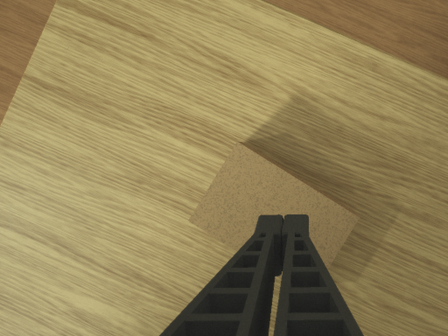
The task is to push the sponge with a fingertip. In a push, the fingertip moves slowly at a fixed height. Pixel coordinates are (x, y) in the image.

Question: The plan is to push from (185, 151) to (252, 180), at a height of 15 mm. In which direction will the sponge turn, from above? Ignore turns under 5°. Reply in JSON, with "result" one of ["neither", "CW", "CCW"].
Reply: {"result": "CW"}

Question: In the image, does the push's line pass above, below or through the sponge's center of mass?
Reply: Above it

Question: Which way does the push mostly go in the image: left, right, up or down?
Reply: right
